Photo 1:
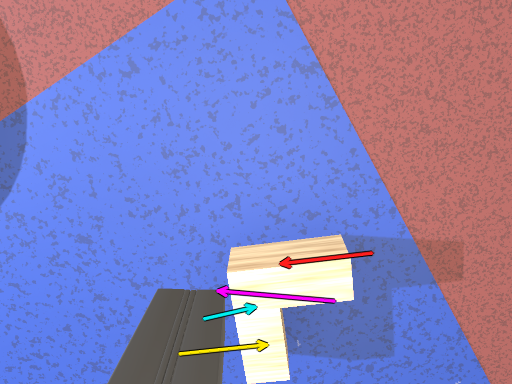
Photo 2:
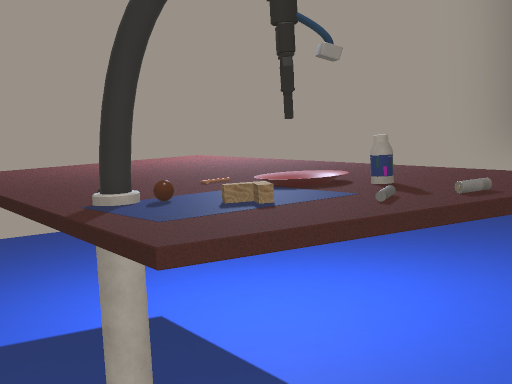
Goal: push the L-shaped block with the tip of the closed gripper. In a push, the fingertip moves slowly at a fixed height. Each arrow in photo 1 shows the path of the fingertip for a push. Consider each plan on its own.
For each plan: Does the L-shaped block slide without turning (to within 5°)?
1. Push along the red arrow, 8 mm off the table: No.
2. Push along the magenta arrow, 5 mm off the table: No.
